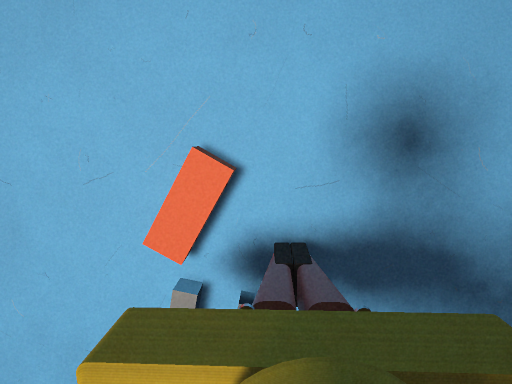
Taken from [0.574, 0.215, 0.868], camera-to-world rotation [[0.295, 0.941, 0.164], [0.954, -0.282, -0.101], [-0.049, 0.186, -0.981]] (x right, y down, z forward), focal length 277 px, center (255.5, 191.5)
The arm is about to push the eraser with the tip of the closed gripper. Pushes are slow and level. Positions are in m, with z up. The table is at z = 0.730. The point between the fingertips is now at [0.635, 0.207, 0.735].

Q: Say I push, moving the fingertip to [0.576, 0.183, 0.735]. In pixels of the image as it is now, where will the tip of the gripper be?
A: [208, 163]

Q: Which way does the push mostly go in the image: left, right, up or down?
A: up

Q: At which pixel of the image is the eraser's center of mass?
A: [189, 205]

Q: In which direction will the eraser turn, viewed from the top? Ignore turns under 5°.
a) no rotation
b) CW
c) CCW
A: c

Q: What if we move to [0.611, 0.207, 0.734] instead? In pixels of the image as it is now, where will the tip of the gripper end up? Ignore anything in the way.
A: [276, 217]

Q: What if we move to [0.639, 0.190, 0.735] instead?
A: [259, 275]

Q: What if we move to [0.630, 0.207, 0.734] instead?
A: [286, 250]
